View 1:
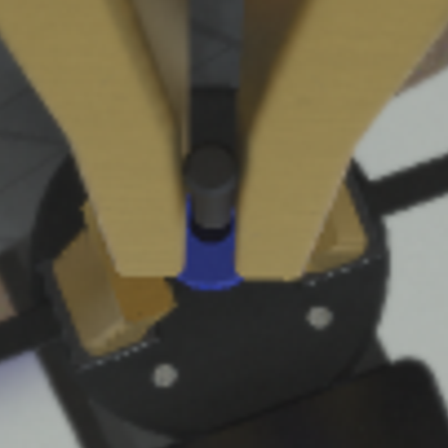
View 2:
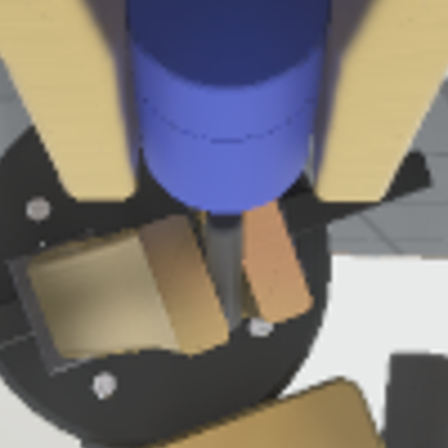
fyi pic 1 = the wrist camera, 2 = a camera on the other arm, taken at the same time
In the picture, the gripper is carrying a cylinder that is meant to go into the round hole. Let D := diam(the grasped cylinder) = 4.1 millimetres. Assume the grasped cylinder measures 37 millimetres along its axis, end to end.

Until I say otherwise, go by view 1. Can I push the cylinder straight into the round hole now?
Yes. It's lined up and straight, so push it straight in.
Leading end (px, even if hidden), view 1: (212, 208)
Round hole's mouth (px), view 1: (210, 221)
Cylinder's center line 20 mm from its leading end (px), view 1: (212, 189)
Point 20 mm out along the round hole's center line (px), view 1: (211, 206)
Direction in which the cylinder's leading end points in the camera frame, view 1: [-0.03, -0.08, 1.00]
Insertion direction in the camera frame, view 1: [-0.04, -0.08, 1.00]
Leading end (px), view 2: (224, 216)
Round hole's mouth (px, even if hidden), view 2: (226, 135)
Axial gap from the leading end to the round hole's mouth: 19 mm
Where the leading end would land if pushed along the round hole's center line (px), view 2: (224, 137)
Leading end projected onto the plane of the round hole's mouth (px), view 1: (212, 222)
